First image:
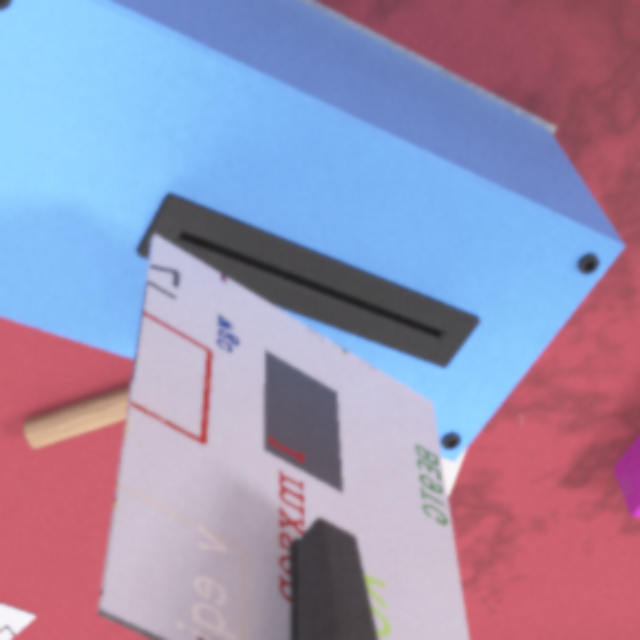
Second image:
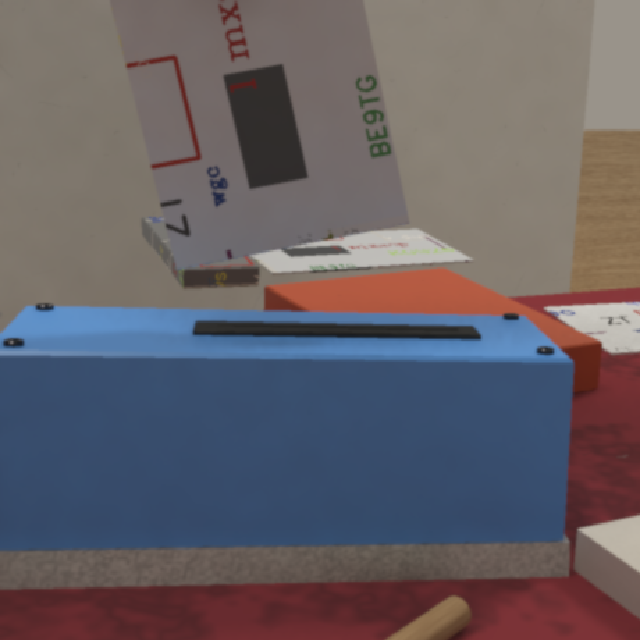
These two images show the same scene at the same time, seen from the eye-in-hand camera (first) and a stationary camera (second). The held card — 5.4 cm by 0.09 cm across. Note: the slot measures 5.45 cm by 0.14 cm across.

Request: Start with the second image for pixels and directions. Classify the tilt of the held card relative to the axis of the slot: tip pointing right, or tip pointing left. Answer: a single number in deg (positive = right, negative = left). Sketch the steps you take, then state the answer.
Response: Tip at (294, 246)
50 mm back along its center line: (244, 28)
If it were straight, that would be at (299, 25)
The difference has a component of 55.0 px left
At about 4.58 px/mm, that's 55.0 / 4.58 = 12.0 mm
Its back end leans asin(12.0 / 50) = 14° that way, so its tip points right
So: 14

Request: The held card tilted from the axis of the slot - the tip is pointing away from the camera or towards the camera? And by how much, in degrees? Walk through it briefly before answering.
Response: If it were straight, the held card would be seen about 83° from end-on
It's seen about 83° from end-on
Its back end leans 83 - 83 = 0°
So: 0°

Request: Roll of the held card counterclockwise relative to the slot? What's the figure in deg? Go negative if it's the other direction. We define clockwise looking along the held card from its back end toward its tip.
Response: -4

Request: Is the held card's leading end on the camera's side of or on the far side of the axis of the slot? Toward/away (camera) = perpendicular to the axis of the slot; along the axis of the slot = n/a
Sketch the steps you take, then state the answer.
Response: The second image: tip at (294, 246), slot at (339, 327)
The first image: tip at (299, 323), slot at (319, 290)
Let g be the gap along the axis, d the offset away from the second image's camera, and s the offset to the right in the second image
s ≈ -10.7 mm
In the second image it looks 18.4 mm out along the axis: 0.98 g + 0.18 d = 18.4
In the first image it looks -5.0 mm across the axis (right is positive): 0.78 d + 0.62 s = -5.0
Solving: g = 18.4 mm, d = 2.1 mm
So: far side

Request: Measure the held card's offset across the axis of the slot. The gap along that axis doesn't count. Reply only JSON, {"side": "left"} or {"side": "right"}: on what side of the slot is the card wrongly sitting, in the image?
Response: {"side": "left"}

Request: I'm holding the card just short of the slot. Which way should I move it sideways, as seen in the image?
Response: Right.
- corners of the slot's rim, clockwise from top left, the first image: (188, 236), (440, 333), (436, 339), (184, 243)
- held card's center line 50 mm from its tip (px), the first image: (304, 515)
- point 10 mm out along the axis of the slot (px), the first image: (333, 325)
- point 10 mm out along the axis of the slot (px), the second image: (340, 285)
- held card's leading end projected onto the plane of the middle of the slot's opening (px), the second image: (292, 324)
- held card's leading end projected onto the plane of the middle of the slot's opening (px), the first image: (275, 258)
